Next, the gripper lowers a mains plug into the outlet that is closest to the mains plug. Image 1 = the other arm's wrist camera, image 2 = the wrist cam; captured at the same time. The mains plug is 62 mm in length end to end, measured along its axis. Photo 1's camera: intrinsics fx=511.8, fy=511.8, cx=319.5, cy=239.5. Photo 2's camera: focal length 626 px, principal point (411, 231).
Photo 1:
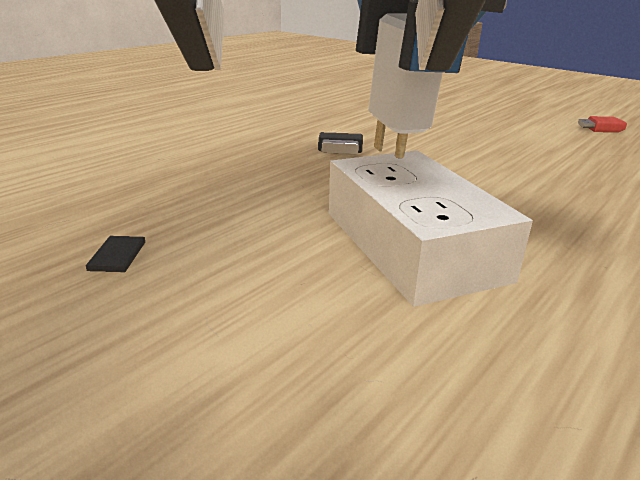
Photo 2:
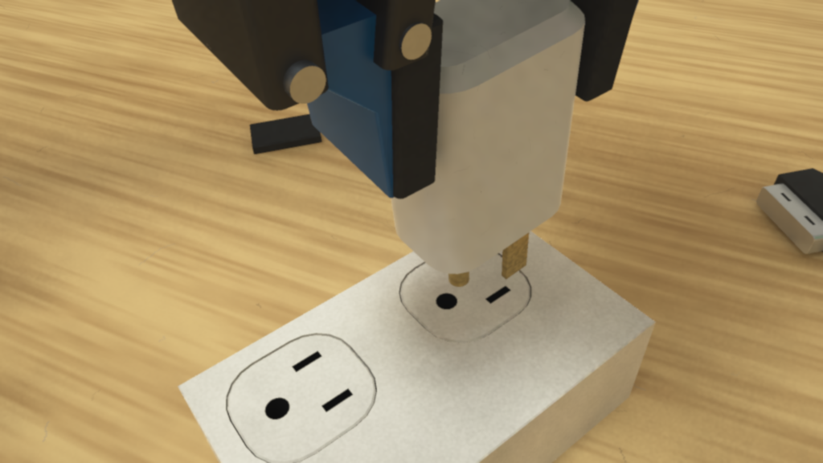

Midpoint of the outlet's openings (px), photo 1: (385, 174)
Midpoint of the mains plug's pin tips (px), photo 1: (393, 152)
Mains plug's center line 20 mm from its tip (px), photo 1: (399, 113)
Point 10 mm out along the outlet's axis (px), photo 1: (387, 155)
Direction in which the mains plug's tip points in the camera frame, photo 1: [-0.08, 0.85, 0.53]
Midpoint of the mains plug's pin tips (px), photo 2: (478, 266)
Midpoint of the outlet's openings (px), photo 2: (465, 289)
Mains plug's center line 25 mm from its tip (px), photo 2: (478, 187)
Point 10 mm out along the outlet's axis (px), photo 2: (465, 261)
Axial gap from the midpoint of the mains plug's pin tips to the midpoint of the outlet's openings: 10.9 mm
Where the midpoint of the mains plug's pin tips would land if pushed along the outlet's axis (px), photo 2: (477, 297)
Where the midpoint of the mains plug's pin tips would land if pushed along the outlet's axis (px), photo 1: (391, 172)
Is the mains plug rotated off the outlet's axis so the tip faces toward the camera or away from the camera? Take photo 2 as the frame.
Away
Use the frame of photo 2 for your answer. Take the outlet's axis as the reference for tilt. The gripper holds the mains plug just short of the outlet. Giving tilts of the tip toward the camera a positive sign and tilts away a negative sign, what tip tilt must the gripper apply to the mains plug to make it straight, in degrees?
+4.1°
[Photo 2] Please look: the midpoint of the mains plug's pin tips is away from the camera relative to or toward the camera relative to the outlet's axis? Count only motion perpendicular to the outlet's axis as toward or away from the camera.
Toward
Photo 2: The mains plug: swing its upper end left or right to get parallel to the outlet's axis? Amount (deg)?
1.7 degrees right
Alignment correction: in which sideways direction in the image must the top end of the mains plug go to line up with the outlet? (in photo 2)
Right
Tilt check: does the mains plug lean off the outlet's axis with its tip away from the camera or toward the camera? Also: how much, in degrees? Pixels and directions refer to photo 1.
2.5 degrees away
